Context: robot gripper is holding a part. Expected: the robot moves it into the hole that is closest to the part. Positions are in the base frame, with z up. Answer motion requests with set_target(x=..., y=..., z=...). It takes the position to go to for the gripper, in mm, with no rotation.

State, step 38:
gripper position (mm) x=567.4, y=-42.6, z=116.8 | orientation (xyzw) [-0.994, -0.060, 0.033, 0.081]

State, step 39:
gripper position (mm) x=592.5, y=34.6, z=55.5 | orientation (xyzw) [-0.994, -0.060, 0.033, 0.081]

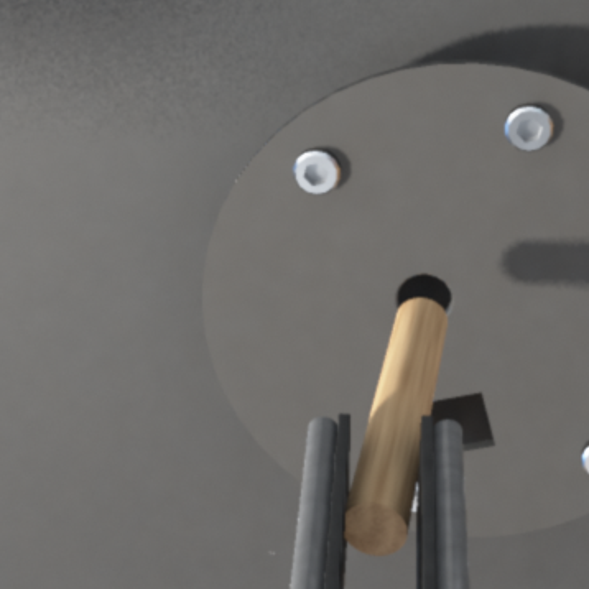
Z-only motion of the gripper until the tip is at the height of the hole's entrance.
set_target(x=592.5, y=34.6, z=40.6)
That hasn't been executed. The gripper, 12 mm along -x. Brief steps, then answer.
Now at x=592.5, y=34.6, z=55.5
Move by x=-12.0, y=0.0, z=0.0
x: 592.5 - 12.0 = 580.5
y: 34.6 + 0.0 = 34.6
z: 55.5 + 0.0 = 55.5
Final answer: set_target(x=580.5, y=34.6, z=55.5)
